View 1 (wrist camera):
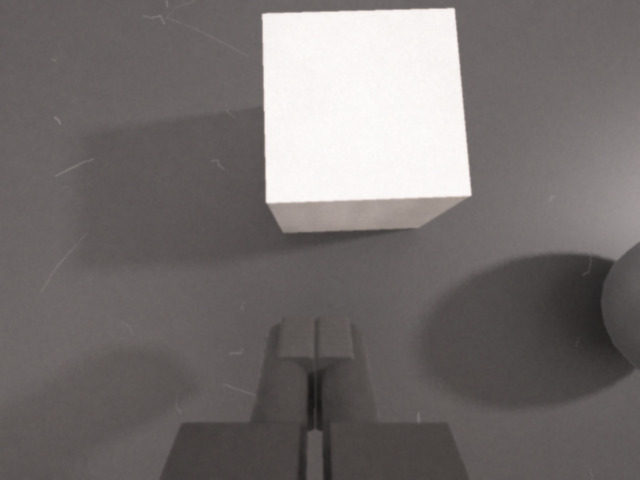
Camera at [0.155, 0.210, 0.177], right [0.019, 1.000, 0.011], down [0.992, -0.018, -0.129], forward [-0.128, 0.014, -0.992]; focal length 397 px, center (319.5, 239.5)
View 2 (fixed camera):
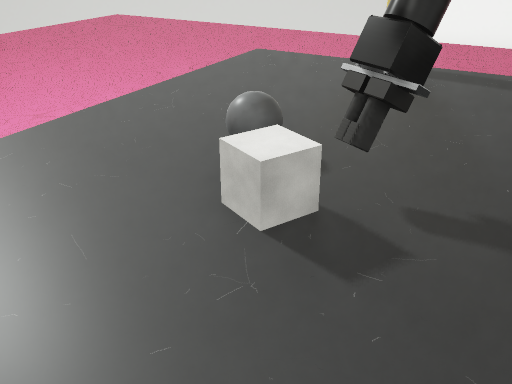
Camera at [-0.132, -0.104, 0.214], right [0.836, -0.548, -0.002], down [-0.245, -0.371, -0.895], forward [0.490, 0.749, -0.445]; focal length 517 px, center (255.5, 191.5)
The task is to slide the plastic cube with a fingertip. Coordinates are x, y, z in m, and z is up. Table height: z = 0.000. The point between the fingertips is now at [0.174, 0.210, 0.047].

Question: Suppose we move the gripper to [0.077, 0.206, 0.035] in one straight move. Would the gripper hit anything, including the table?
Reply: Yes.
